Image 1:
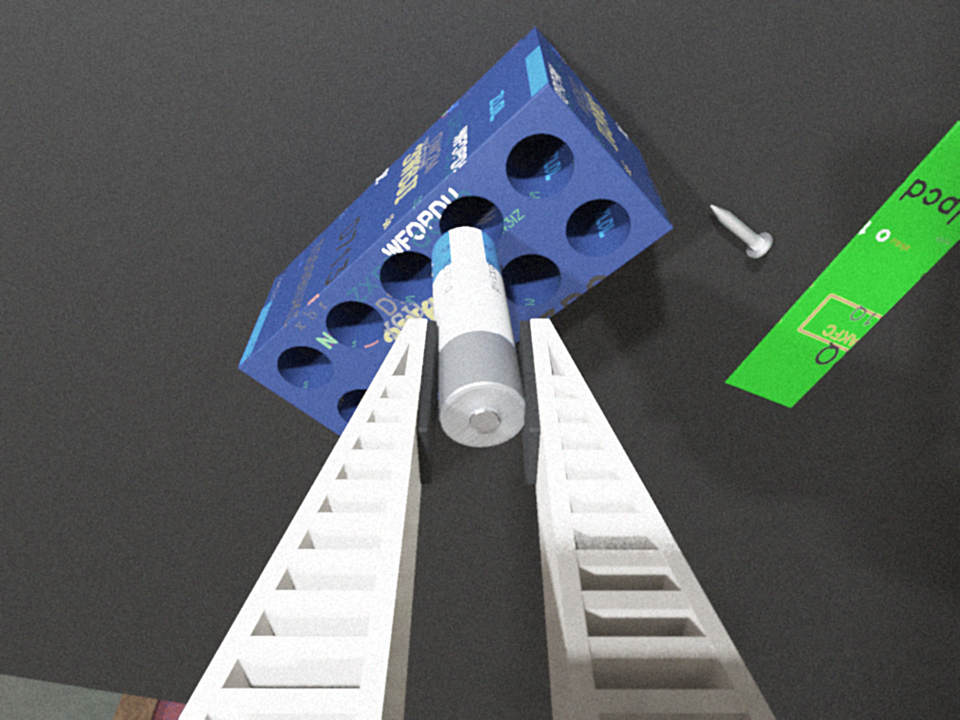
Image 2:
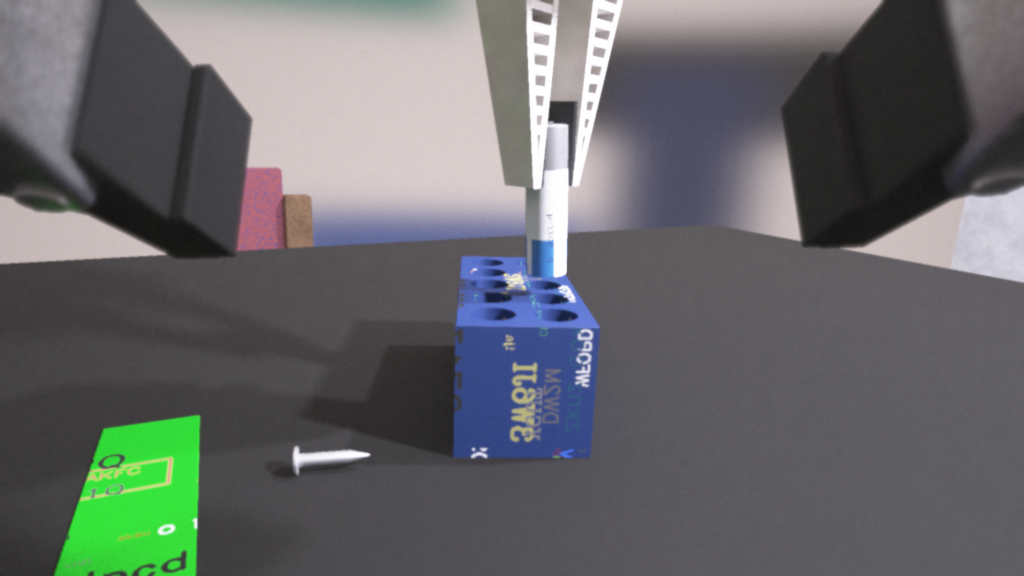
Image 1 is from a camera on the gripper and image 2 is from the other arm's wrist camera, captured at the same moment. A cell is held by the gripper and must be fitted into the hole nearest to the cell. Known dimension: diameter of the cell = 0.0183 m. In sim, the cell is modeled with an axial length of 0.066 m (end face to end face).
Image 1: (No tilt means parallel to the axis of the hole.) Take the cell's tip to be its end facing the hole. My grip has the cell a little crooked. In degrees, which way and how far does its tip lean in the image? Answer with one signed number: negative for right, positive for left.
4°
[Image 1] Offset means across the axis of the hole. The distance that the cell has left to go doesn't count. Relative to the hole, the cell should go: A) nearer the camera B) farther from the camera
A
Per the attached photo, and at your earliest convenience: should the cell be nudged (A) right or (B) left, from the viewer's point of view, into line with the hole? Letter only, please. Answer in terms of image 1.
A
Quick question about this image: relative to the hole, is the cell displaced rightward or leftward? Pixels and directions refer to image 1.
It's displaced leftward.
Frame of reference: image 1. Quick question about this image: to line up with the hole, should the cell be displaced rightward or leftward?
It should be displaced rightward.
